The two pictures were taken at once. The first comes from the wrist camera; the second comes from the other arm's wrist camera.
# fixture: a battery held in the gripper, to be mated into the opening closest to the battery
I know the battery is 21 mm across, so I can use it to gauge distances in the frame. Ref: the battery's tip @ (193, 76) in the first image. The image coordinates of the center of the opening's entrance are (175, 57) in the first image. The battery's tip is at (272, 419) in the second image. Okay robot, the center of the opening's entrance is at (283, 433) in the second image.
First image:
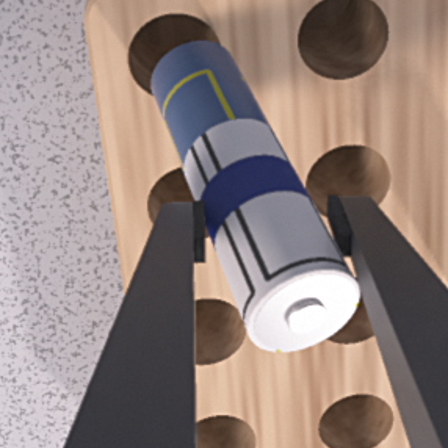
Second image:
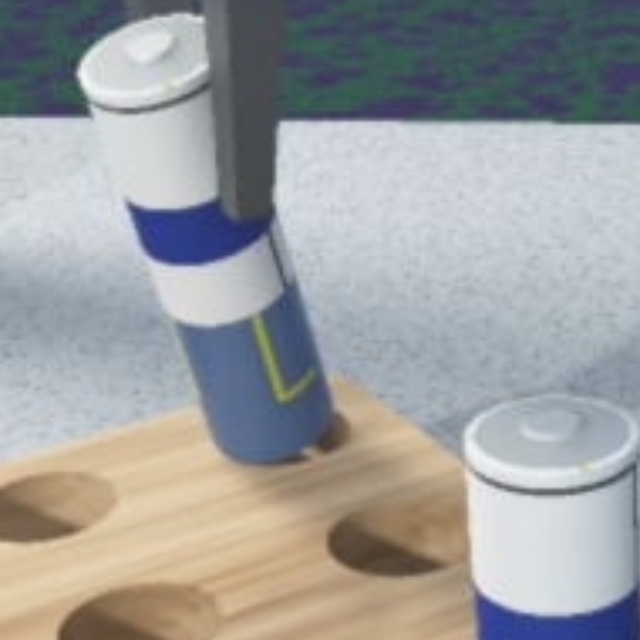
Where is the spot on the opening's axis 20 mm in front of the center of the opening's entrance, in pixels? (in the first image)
(180, 92)
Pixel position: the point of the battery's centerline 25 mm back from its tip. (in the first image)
(225, 144)
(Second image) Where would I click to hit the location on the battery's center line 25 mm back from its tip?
(233, 302)
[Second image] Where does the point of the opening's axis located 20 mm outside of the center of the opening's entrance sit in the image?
(271, 324)
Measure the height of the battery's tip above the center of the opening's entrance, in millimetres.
5.1
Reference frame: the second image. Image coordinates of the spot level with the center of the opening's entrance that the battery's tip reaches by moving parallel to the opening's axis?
(275, 447)
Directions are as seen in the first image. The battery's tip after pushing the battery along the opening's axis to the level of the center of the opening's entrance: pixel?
(191, 67)
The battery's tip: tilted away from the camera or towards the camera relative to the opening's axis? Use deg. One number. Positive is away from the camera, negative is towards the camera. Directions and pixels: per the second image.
15
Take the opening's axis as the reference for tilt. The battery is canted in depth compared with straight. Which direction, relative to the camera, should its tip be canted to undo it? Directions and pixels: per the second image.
Toward the camera
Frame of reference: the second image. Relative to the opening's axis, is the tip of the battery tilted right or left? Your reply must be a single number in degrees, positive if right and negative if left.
9
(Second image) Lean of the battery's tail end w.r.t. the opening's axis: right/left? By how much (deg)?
9 deg left
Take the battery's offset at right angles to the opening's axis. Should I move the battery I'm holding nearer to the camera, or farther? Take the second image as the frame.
I should move it farther.
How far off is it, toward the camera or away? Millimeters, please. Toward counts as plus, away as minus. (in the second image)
+4.6 mm
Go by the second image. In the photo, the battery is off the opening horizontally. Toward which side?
The left side
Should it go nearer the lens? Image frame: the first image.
Yes
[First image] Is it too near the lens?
No
